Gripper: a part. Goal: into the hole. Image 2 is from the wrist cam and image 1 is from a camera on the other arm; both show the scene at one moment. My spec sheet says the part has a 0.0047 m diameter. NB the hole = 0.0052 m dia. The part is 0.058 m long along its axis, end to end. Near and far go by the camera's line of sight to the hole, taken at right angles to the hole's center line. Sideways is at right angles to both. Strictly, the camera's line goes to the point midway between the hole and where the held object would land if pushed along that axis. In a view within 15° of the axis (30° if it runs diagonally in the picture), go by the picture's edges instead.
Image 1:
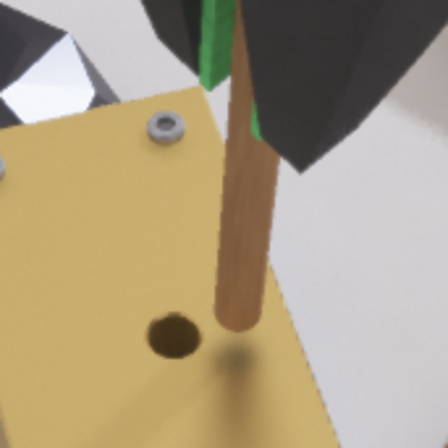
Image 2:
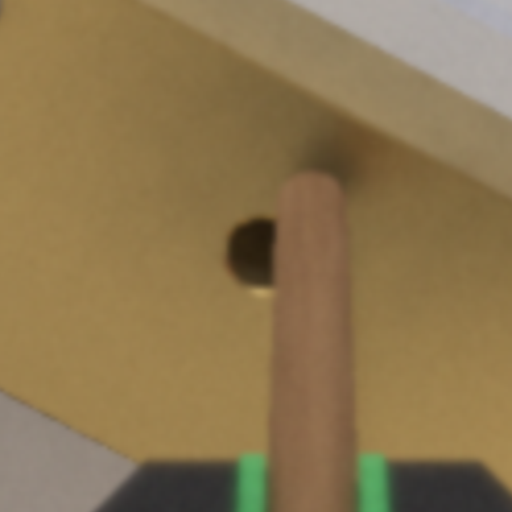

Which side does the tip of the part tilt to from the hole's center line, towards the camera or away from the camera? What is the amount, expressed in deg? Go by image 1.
away, 10°
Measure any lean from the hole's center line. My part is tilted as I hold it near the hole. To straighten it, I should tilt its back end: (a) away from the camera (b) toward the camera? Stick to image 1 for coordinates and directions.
a
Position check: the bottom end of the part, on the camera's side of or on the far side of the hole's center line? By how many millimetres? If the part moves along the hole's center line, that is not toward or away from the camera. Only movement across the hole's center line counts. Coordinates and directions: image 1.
0 mm
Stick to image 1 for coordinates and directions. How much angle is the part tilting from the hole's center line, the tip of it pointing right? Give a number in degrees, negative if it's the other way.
-1
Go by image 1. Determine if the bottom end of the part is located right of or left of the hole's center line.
right
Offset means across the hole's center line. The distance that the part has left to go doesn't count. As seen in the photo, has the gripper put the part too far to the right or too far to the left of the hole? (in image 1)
It has put it too far to the right.
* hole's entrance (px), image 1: [174, 335]
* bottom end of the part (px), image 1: [237, 310]
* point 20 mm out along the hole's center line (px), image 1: [172, 209]
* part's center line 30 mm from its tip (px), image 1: [252, 159]
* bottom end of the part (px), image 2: [312, 205]
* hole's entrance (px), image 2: [262, 254]
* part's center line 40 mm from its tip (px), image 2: [312, 483]
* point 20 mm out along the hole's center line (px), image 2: [207, 343]
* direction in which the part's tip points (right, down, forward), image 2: [0.00, -0.42, 0.91]
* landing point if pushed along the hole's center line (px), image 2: [320, 190]
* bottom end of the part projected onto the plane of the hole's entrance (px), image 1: [237, 333]
